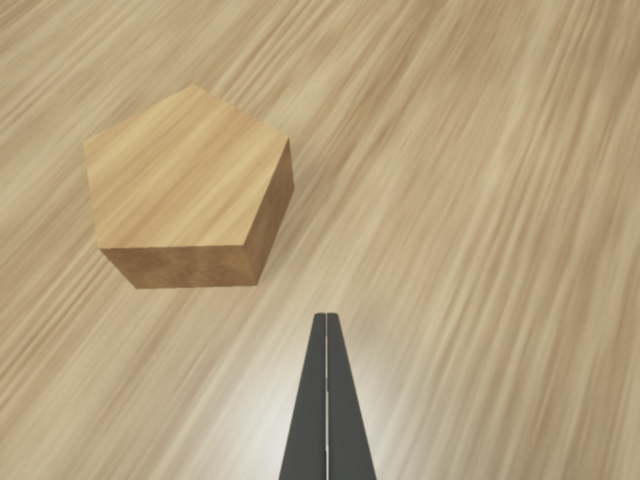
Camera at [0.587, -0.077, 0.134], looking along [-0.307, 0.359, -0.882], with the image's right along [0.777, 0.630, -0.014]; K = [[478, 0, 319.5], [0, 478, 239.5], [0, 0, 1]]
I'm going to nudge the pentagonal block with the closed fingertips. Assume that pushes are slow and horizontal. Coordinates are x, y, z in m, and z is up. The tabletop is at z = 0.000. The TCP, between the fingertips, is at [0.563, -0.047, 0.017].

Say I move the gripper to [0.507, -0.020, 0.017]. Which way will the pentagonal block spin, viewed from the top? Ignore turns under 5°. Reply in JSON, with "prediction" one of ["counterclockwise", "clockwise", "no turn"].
{"prediction": "counterclockwise"}

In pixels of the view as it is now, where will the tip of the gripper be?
[239, 149]

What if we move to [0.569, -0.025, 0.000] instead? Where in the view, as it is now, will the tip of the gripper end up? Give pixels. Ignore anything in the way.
[387, 301]

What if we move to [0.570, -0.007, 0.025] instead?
[442, 217]

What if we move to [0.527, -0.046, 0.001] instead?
[235, 268]
